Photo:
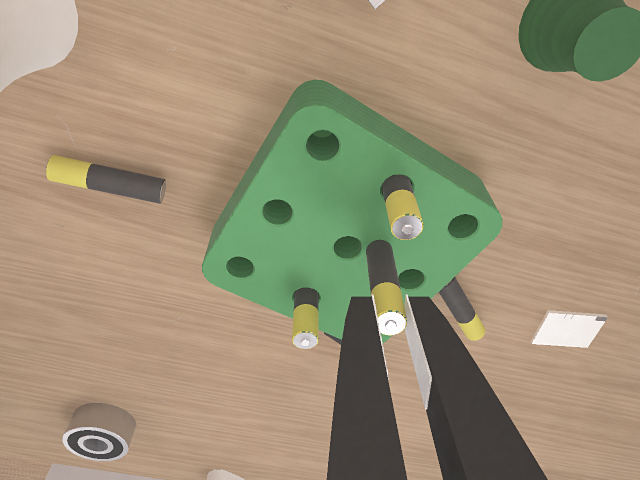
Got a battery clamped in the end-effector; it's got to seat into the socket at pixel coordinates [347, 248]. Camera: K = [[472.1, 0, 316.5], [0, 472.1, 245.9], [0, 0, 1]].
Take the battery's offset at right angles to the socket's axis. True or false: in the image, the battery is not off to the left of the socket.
True
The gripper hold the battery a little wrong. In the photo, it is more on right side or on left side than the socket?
Right side
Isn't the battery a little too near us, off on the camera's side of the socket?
No
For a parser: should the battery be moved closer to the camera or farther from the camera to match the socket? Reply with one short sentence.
It should be moved closer to the camera.
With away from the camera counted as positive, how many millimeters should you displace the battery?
-2 mm
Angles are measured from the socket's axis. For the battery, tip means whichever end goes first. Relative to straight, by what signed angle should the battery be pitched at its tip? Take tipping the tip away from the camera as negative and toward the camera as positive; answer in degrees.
+6°
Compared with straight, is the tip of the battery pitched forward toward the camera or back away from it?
The tip is pitched back away from the camera.
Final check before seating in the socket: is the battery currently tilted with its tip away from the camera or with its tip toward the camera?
It is tilted with its tip 6° away from the camera.
